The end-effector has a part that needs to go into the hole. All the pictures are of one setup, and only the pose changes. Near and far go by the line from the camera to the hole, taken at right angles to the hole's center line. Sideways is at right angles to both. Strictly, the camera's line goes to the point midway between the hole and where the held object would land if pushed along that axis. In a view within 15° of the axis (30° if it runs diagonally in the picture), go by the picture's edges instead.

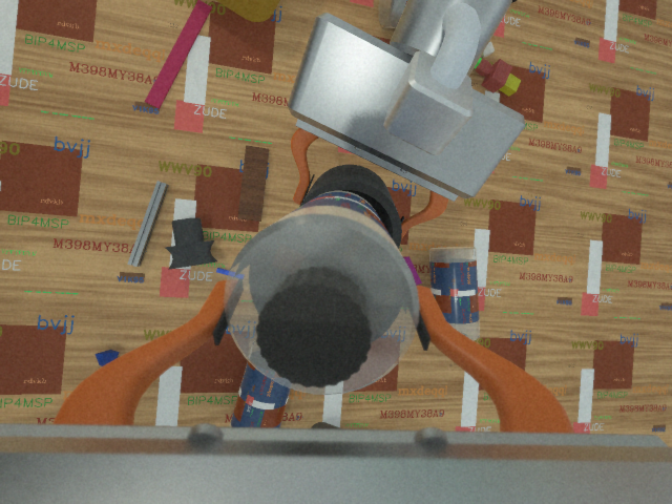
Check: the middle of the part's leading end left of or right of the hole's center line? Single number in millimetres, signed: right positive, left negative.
-5.5
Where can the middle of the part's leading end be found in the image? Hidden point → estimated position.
(338, 233)
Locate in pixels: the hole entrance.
(346, 235)
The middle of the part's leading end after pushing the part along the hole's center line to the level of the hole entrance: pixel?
(339, 230)

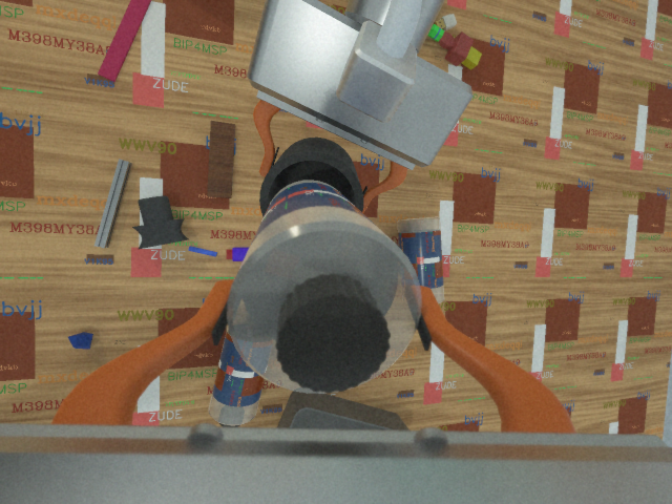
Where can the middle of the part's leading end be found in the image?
(309, 223)
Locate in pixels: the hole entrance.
(311, 204)
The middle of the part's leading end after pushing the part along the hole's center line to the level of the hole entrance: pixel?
(311, 210)

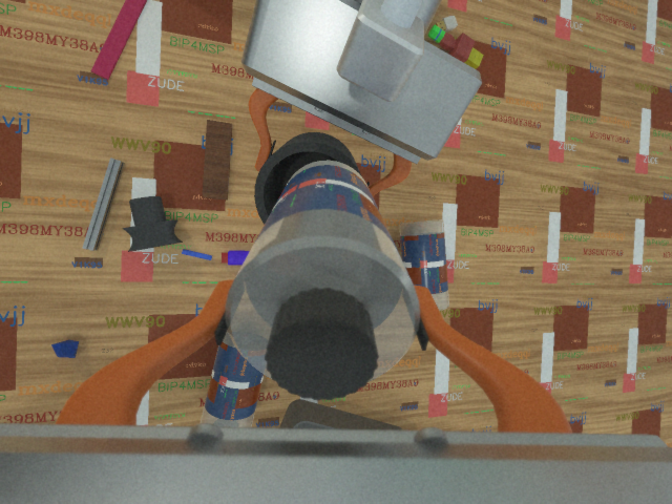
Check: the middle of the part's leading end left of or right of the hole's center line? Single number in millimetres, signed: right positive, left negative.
11.2
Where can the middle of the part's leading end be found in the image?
(327, 204)
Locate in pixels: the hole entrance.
(310, 199)
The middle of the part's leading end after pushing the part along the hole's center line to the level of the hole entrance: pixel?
(327, 200)

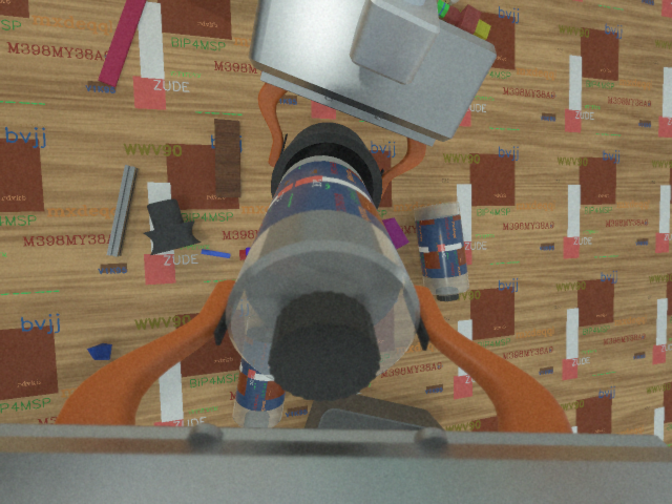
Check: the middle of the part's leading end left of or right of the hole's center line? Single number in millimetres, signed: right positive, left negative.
-2.7
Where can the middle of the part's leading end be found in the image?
(322, 200)
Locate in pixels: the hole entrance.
(326, 191)
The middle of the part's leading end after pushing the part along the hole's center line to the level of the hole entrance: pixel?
(322, 194)

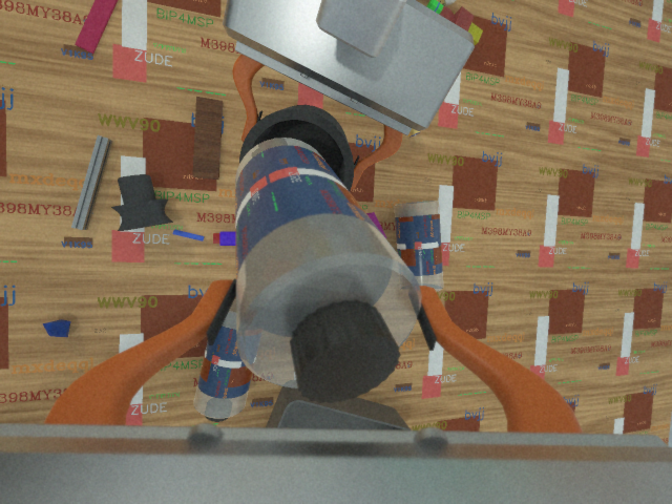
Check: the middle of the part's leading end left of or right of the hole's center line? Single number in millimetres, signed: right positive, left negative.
-3.7
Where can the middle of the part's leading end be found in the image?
(284, 184)
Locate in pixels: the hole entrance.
(297, 171)
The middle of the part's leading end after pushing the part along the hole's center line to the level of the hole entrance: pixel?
(288, 177)

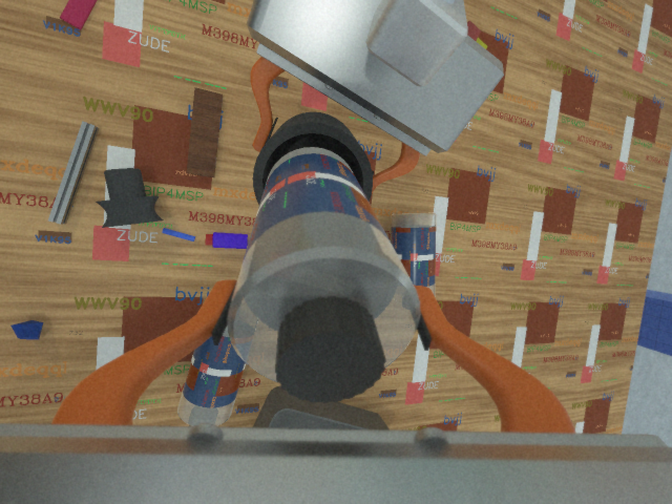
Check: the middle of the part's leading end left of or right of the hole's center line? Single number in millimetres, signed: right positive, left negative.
-0.8
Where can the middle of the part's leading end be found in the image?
(311, 192)
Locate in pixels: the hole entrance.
(313, 186)
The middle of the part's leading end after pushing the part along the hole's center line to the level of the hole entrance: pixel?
(312, 191)

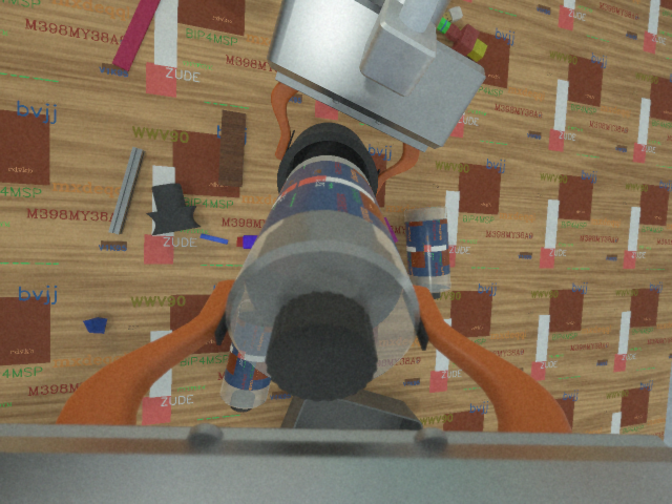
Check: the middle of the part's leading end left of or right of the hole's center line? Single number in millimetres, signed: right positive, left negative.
0.0
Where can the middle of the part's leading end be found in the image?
(327, 200)
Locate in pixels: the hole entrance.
(327, 185)
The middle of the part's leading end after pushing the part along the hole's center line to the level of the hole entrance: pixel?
(327, 185)

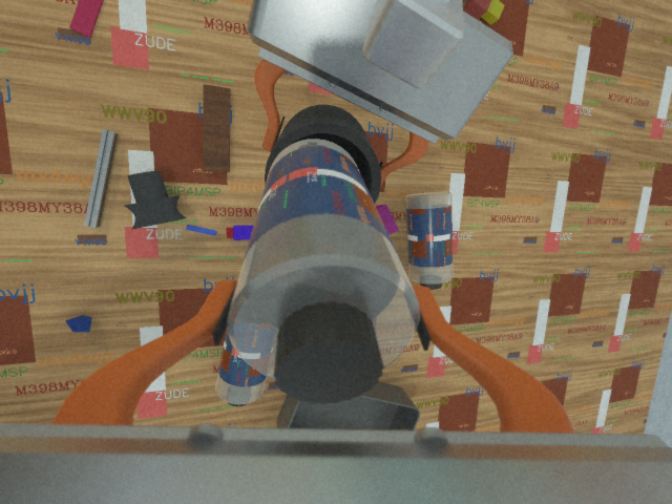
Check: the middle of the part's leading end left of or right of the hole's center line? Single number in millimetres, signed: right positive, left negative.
-5.4
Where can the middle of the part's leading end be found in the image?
(314, 185)
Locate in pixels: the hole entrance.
(323, 184)
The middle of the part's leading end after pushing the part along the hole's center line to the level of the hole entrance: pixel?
(315, 180)
